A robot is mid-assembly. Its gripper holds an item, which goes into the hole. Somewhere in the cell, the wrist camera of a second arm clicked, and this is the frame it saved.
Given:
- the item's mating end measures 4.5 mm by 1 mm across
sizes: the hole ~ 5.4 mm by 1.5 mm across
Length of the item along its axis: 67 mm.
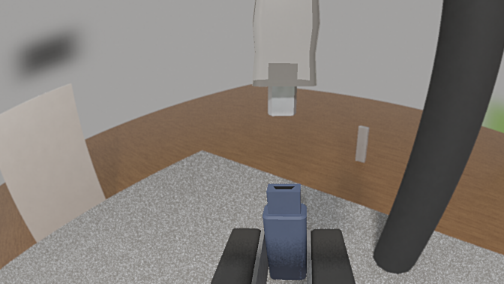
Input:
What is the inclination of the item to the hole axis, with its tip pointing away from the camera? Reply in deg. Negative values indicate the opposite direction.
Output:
+1

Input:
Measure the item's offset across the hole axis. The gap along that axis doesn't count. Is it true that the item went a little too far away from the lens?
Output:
No

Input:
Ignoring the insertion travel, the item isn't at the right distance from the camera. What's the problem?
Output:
It's too close to the camera.

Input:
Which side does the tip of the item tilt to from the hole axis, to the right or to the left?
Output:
Left

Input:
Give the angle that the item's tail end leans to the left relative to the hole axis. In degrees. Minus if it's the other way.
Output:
-2

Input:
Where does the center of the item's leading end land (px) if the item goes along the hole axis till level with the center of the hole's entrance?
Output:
x=286, y=220

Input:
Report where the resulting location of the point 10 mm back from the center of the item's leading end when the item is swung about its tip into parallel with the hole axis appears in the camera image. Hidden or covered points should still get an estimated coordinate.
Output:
x=281, y=52

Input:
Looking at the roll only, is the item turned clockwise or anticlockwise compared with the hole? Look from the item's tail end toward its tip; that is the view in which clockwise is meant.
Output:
Anticlockwise

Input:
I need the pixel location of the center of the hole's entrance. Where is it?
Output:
x=283, y=187

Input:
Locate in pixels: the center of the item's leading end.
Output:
x=282, y=114

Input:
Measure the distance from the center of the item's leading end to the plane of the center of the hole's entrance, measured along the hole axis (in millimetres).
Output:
20.8

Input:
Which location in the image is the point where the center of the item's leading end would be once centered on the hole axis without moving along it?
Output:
x=280, y=100

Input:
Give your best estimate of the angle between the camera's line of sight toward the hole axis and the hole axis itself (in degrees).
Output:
61

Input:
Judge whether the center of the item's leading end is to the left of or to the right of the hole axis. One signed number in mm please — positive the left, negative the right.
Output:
-0.3

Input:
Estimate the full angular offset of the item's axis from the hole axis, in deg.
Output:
3
